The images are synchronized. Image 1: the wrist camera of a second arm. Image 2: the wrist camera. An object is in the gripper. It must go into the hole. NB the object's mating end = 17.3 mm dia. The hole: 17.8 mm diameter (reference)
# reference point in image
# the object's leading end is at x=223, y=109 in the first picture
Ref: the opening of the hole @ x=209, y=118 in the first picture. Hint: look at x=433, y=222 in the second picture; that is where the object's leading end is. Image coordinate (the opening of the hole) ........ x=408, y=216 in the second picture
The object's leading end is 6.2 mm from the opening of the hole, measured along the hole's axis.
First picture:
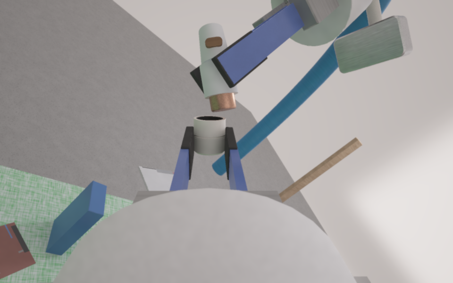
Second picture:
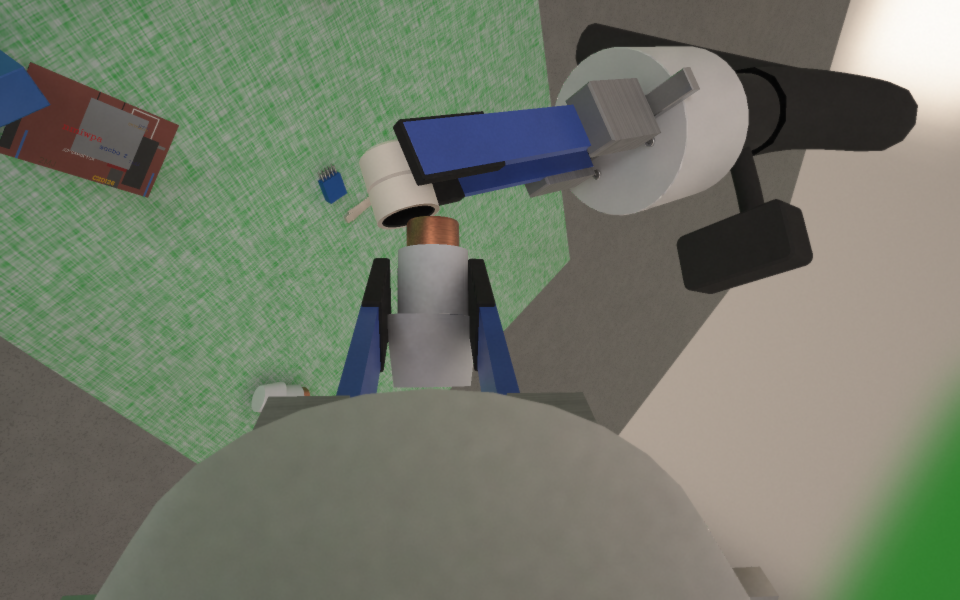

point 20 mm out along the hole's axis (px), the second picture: x=425, y=271
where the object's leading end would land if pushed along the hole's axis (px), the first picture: x=223, y=118
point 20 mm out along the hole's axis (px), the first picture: x=210, y=88
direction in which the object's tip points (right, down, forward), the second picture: [-0.01, -0.99, 0.12]
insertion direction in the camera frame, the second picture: [-0.30, -0.95, 0.13]

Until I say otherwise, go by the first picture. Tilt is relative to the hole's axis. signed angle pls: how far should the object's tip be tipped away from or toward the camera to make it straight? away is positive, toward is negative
+13°

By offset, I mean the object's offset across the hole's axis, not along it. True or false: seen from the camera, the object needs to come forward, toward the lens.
False
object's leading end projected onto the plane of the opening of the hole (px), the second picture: x=427, y=205
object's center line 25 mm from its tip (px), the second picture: x=433, y=297

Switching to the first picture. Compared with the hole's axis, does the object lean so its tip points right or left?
right

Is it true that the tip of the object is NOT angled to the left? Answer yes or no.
yes
